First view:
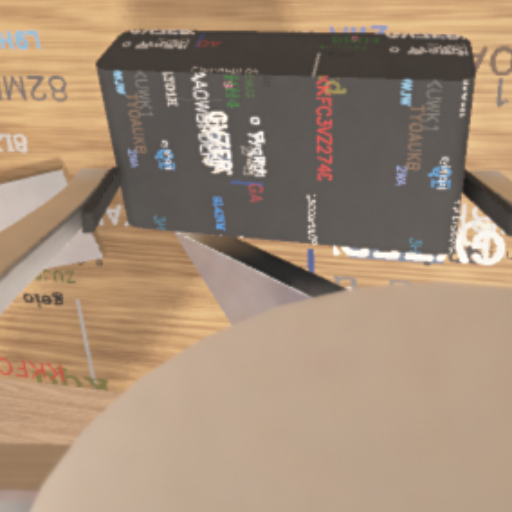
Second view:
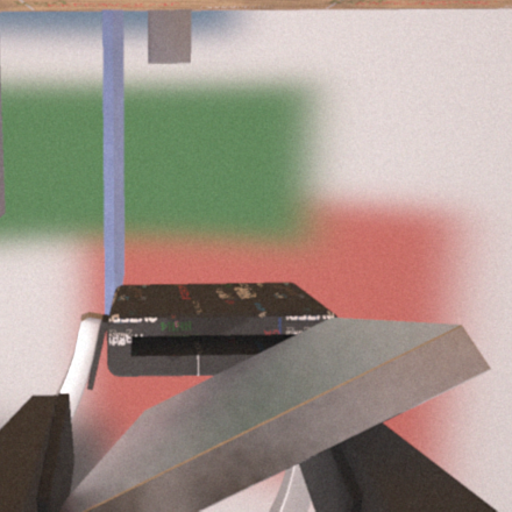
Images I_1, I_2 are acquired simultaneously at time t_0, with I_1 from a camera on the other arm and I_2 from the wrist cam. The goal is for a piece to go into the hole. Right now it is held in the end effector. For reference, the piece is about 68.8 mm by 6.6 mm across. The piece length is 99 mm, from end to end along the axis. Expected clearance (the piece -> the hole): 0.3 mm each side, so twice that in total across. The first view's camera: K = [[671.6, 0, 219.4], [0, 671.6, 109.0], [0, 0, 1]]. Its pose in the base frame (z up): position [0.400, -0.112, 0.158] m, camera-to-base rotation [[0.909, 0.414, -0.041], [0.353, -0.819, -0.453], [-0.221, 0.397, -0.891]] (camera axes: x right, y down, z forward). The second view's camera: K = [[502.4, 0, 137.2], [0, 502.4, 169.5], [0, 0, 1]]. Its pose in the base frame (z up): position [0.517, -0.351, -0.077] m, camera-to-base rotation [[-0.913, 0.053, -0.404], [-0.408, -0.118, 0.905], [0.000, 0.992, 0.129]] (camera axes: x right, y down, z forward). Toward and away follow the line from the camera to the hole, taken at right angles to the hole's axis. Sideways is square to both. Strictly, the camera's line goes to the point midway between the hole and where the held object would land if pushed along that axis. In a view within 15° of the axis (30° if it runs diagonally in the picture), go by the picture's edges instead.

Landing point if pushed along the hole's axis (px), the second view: [234, 357]
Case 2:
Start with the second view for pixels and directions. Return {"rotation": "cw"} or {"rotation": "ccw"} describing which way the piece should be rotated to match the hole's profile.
{"rotation": "cw"}
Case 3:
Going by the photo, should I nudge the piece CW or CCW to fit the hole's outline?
Nudge it 26.2° CW.
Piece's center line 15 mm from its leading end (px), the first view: [285, 293]
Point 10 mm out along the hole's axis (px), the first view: [281, 243]
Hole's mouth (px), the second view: [228, 345]
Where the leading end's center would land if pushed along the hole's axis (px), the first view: [269, 225]
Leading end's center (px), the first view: [272, 265]
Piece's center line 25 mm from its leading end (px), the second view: [244, 384]
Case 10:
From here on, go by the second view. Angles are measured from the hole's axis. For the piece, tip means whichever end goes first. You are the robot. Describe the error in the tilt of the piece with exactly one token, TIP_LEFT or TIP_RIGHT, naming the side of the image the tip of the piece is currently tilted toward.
TIP_RIGHT
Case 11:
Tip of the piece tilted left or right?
Right
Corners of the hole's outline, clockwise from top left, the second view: [130, 336], [326, 333], [326, 353], [131, 356]
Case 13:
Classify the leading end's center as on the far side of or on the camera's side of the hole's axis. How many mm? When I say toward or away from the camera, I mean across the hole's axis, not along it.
5 mm to the far side
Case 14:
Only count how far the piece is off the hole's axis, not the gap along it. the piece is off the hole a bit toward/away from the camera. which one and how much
away, 5 mm
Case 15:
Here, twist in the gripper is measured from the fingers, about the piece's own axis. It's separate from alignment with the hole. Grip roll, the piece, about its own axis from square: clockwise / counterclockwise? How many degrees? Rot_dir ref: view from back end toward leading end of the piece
24.8° counterclockwise
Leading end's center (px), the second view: [242, 373]
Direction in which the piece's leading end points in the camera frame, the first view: [-0.30, -0.68, -0.66]
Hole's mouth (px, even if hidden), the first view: [280, 214]
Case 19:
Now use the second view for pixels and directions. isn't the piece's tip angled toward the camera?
no
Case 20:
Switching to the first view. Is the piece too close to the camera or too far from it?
Too close
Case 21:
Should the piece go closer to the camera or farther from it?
Farther
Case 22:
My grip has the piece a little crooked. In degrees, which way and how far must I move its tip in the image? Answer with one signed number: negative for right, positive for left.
-12.3°
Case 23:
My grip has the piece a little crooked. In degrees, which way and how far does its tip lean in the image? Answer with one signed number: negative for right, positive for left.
12.3°
